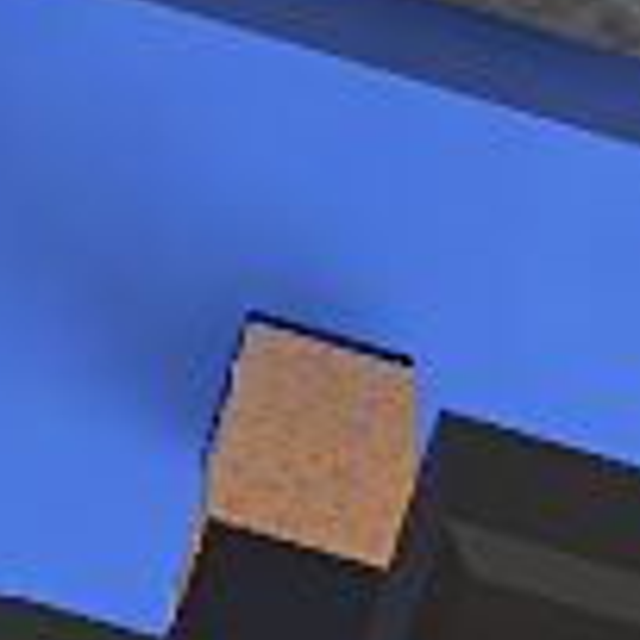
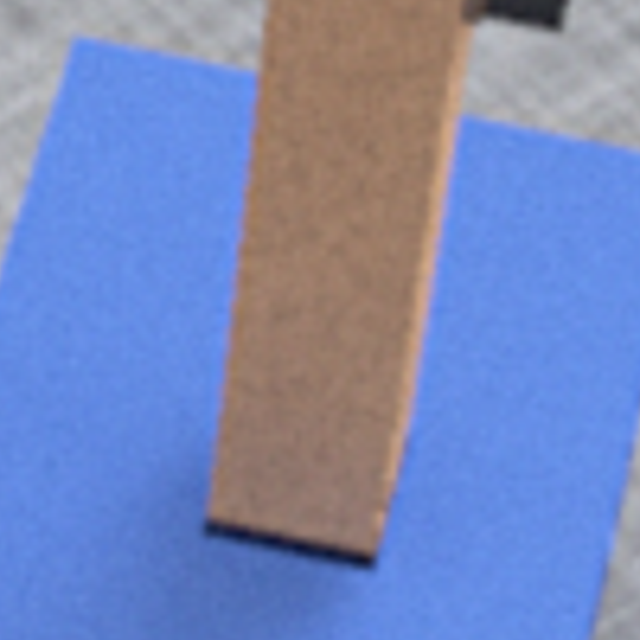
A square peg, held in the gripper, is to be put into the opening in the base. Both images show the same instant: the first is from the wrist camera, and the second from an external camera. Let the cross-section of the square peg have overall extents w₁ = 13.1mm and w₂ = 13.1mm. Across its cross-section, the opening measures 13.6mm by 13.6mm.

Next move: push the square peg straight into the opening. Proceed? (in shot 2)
Yes. It's lined up and straight, so push it straight in.
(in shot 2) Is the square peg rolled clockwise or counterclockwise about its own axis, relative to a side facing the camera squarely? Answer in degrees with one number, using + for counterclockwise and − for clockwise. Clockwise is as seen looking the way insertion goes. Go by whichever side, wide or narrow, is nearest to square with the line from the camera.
-6
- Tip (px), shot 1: x=306, y=422
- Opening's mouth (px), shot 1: x=306, y=412
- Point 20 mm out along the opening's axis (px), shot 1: x=296, y=500
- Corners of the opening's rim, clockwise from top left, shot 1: x=248, y=308, x=414, y=357, x=364, y=515, x=199, y=467
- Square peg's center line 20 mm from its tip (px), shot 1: x=295, y=511
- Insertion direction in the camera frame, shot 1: [0.02, -0.16, 0.99]
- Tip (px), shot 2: x=309, y=469
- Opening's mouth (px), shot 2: x=305, y=485
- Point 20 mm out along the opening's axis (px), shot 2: x=328, y=322
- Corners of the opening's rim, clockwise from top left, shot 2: x=238, y=400, x=409, y=437, x=373, y=572, x=200, y=534
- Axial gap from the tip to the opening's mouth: 2.0 mm
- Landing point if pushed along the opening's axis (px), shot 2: x=307, y=485
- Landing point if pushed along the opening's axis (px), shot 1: x=307, y=414
